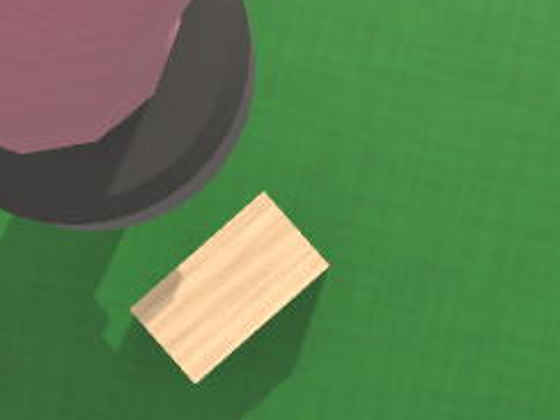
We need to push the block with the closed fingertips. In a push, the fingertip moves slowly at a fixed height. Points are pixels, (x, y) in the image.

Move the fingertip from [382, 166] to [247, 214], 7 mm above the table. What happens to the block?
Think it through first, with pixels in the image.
In the image, it goes mostly left.
The center of mass is at [231, 287].
The push's line passes above the center of mass.
Pushing left, above the center of mass, turns it counterclockwise.
Answer: It slides, and turns counterclockwise by about 10° (seen from above).
